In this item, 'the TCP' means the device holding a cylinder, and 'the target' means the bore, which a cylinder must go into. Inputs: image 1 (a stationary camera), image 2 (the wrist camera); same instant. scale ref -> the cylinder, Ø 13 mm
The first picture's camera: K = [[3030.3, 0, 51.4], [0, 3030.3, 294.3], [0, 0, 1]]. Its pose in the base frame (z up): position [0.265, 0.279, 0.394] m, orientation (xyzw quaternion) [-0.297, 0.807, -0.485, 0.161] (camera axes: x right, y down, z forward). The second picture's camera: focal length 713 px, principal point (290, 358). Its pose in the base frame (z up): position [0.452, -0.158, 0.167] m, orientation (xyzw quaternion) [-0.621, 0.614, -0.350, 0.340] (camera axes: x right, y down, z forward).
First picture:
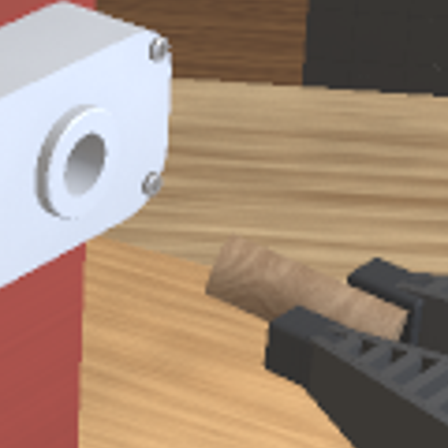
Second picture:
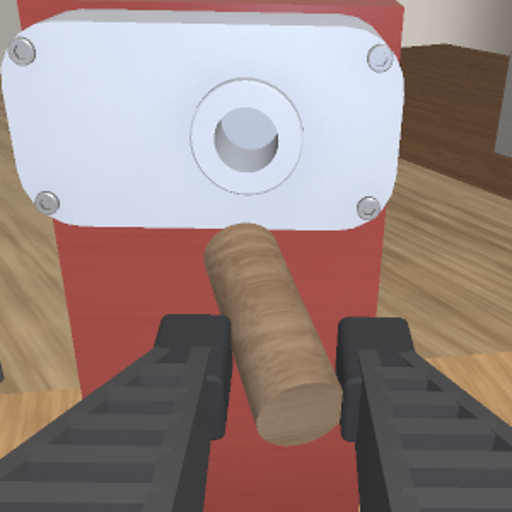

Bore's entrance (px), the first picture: (85, 164)
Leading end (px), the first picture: (219, 264)
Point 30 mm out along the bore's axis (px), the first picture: (205, 211)
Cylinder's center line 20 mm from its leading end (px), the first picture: (312, 305)
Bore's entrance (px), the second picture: (246, 140)
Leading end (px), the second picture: (240, 254)
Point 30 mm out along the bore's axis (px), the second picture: (236, 187)
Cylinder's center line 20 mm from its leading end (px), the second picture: (270, 332)
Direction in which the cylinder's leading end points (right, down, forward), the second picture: [-0.27, -0.69, 0.67]
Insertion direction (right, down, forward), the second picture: [0.00, -0.52, 0.85]
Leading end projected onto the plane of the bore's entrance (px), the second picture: (250, 191)
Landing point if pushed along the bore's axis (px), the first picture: (85, 210)

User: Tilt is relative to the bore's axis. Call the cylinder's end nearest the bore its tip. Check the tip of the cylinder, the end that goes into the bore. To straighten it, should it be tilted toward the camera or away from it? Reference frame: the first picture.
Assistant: Away from it

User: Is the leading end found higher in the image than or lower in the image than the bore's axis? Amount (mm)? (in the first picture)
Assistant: 8.6 mm lower

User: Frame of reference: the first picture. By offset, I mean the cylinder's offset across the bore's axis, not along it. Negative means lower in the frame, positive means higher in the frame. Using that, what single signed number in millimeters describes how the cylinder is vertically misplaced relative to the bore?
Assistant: -8.6 mm

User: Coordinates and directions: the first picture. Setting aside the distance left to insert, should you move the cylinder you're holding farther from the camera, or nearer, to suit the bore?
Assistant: Nearer

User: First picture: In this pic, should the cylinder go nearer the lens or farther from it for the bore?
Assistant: Nearer

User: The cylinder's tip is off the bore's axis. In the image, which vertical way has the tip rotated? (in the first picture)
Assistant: Up

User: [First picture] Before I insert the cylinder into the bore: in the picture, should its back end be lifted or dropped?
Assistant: Lifted

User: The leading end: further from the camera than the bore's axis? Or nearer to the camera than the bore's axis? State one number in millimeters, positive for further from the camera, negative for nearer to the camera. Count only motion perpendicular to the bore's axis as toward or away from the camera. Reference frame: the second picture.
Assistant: +10.3

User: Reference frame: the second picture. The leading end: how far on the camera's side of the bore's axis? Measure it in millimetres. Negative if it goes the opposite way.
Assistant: -10.3
